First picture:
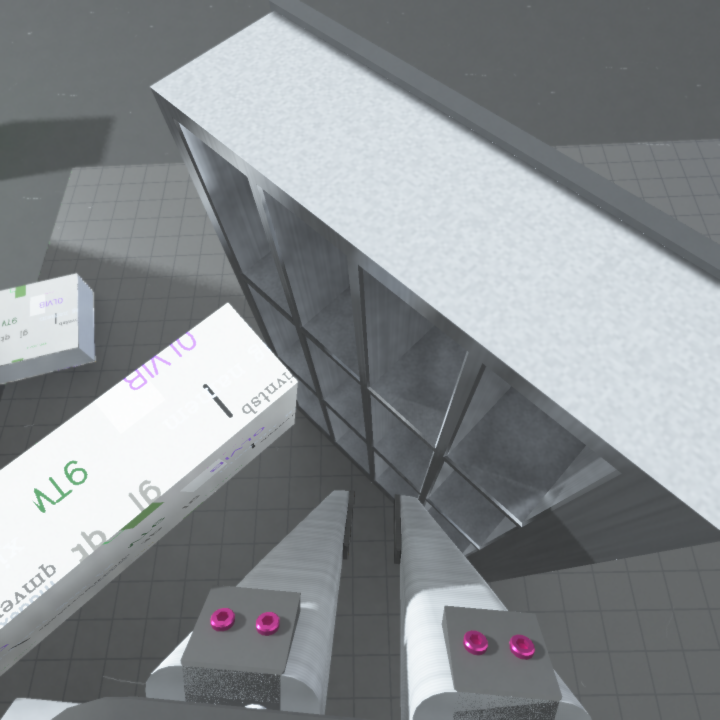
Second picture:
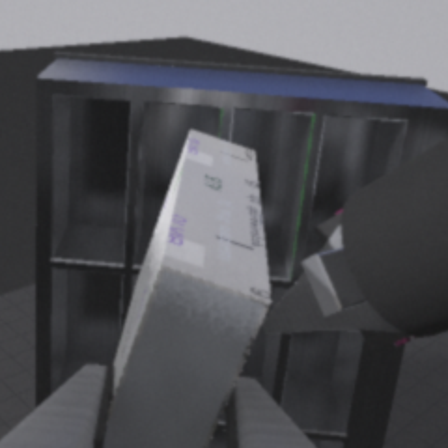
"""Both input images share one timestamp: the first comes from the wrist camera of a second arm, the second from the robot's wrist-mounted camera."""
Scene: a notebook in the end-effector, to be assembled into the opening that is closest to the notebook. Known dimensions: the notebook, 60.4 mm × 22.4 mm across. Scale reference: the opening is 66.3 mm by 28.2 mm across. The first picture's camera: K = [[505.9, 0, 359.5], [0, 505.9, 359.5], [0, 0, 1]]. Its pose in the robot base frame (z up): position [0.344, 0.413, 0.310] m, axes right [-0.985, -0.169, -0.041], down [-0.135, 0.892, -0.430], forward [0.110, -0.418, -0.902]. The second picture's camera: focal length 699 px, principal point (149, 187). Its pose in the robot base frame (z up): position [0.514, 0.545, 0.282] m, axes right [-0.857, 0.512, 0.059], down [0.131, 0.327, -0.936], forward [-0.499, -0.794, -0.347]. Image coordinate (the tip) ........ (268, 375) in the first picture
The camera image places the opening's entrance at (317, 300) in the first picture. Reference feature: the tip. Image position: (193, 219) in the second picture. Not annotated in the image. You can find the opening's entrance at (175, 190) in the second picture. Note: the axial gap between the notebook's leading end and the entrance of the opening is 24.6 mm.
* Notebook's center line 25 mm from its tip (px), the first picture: (190, 438)
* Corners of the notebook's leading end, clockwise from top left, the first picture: (228, 302), (298, 381), (294, 423), (249, 371)
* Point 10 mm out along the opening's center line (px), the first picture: (291, 323)
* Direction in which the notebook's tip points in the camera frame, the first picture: [0.73, -0.62, 0.28]
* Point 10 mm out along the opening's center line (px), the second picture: (174, 200)
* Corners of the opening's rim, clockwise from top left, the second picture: (143, 102), (221, 108), (205, 272), (134, 266)
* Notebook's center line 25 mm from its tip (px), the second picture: (189, 249)
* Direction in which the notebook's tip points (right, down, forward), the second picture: [0.11, -0.33, 0.94]
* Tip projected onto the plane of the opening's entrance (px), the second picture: (194, 194)
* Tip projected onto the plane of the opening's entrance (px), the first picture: (335, 316)
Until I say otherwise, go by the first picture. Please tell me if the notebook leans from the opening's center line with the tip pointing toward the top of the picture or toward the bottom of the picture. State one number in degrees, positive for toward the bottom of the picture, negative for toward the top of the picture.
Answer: 2
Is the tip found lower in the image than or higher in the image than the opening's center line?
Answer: Lower
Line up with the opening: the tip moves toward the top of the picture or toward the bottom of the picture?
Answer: Up
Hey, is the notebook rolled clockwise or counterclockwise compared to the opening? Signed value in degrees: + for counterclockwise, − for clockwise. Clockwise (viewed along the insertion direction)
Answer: -14
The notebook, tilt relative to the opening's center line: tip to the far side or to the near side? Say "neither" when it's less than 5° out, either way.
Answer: neither
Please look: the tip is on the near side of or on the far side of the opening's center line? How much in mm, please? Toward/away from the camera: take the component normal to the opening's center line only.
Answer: 2 mm to the near side
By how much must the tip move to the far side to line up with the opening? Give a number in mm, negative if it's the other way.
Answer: 2
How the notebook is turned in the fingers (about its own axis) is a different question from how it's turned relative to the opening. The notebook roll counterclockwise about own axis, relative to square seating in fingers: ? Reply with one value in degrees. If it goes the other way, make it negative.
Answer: -14
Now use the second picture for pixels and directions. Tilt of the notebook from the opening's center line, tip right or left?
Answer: Right
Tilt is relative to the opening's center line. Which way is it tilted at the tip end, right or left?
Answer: right
